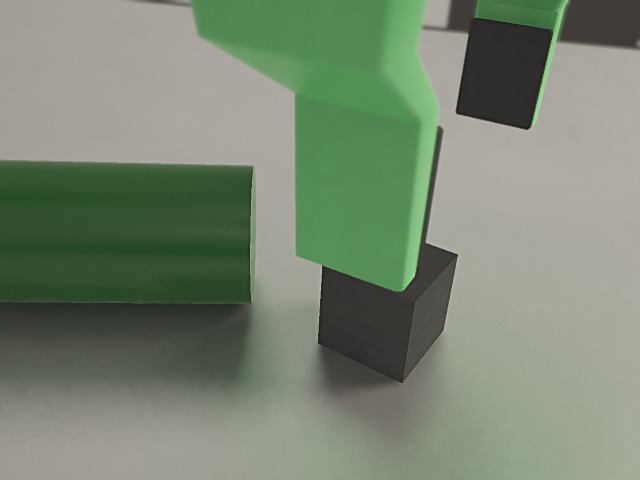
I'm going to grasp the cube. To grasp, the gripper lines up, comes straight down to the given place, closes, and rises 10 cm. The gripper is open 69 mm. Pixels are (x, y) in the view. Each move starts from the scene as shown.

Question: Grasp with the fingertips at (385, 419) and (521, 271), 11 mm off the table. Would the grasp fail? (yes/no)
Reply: yes

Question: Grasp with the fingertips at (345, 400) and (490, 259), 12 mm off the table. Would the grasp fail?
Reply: No.

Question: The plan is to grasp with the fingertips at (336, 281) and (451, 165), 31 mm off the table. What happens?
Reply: The fingers miss it, and close on air.
